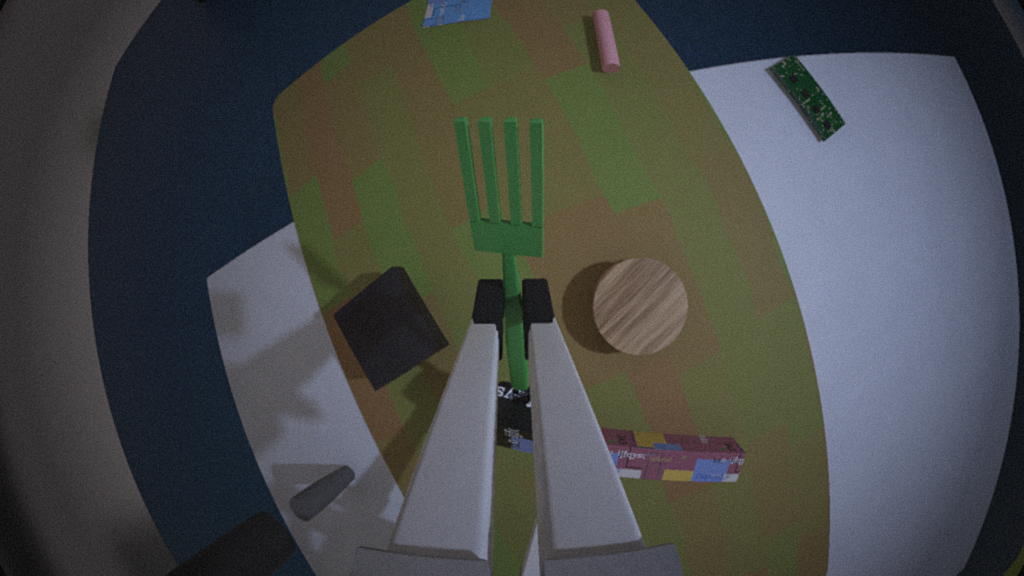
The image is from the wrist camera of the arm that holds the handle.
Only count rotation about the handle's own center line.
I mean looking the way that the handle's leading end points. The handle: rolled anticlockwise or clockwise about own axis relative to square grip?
clockwise
